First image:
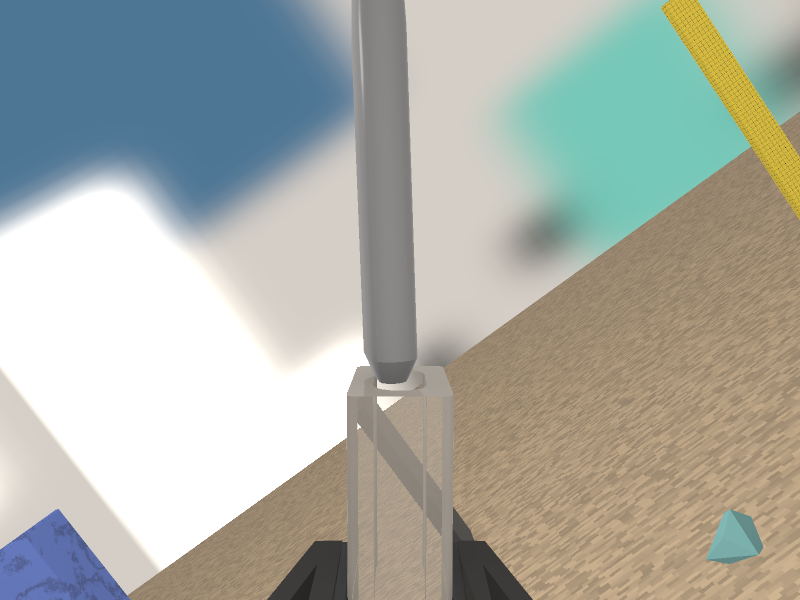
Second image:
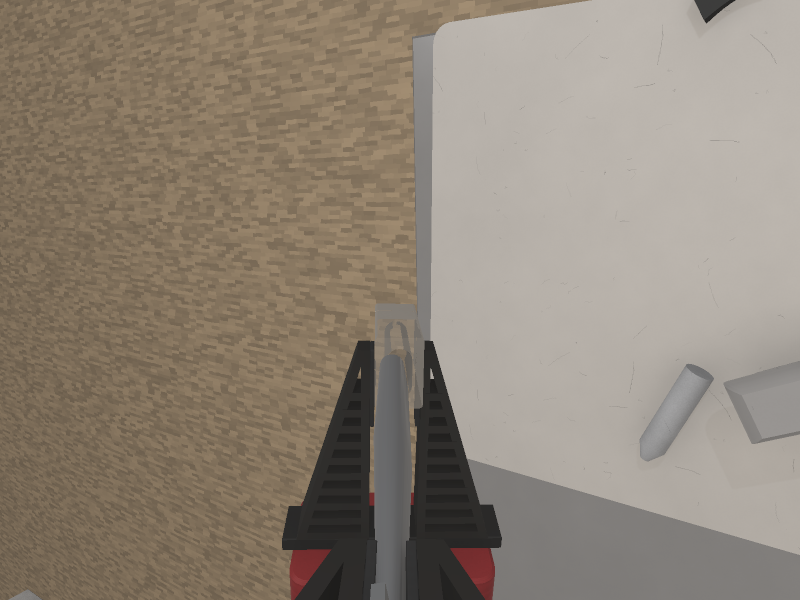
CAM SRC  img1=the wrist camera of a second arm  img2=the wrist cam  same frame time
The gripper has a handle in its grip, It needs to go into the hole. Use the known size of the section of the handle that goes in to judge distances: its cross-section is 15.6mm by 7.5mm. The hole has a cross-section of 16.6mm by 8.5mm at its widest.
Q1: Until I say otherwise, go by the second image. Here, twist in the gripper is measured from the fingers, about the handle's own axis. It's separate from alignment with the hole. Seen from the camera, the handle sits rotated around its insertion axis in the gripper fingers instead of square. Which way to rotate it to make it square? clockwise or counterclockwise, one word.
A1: clockwise
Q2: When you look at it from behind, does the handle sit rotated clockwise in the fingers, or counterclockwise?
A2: counterclockwise
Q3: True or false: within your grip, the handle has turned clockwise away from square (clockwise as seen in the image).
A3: False
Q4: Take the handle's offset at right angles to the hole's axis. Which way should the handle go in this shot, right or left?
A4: It should go right.
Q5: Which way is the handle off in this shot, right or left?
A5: It's off to the left.
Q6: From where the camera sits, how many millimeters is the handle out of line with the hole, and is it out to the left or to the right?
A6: 2 mm, to the left
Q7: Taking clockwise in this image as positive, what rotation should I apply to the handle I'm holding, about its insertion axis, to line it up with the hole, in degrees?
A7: +11°
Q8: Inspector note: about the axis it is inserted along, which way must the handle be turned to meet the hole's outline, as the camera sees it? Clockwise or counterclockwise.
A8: clockwise
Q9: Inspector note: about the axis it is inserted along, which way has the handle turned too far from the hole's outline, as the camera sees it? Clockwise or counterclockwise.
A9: counterclockwise
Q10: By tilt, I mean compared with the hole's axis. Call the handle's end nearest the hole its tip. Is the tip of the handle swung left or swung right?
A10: It's swung right.
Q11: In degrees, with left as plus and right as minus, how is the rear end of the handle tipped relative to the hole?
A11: +2°
